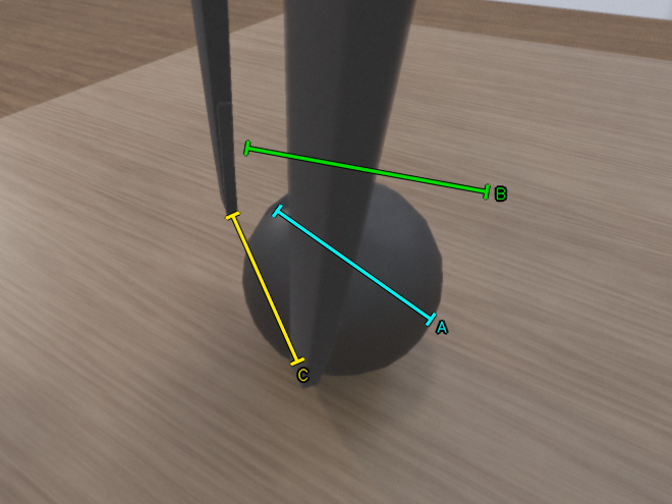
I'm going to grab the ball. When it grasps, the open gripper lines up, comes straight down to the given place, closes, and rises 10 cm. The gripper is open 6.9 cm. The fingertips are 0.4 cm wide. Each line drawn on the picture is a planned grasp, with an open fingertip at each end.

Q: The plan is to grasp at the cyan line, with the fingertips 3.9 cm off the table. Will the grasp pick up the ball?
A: Yes
